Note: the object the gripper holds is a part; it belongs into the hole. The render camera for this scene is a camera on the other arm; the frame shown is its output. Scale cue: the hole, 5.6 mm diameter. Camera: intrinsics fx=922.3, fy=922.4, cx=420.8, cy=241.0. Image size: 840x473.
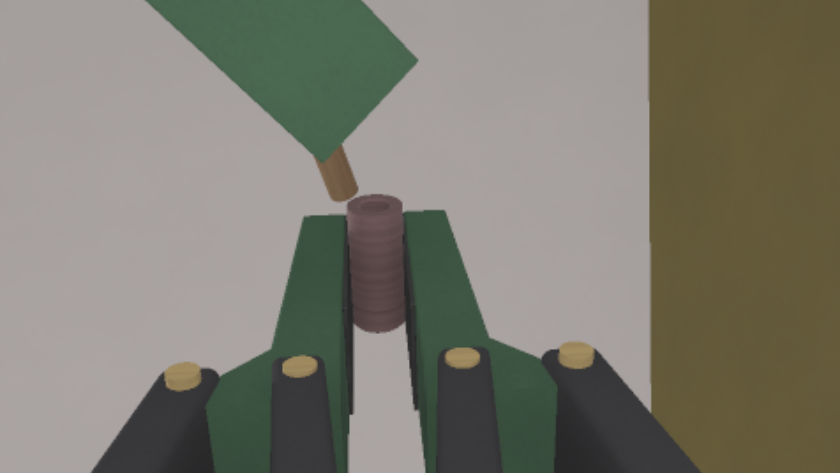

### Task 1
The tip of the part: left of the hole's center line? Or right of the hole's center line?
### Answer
Left
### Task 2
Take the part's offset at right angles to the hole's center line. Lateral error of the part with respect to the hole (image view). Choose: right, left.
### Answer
Left
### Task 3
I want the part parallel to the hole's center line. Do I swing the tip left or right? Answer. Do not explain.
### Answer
Left
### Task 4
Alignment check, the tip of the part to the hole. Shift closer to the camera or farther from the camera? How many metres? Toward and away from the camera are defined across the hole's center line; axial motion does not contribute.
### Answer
0.0028 m farther
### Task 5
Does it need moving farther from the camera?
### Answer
Yes.
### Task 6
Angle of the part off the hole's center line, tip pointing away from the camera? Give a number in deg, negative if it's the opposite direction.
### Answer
15
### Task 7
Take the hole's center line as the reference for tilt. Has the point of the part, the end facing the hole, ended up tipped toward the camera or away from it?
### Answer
Away from it
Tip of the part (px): [344, 192]
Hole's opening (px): [374, 204]
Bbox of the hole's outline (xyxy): [359, 199, 389, 211]
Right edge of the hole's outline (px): [390, 204]
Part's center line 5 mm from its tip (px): [335, 169]
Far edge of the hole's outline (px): [373, 199]
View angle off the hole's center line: 67 degrees
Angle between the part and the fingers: 29 degrees
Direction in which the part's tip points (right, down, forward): [0.24, 0.73, 0.64]
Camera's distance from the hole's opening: 16.5 cm
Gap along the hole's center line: 0.0039 m
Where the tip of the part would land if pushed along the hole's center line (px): [345, 212]
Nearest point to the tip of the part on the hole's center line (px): [373, 184]
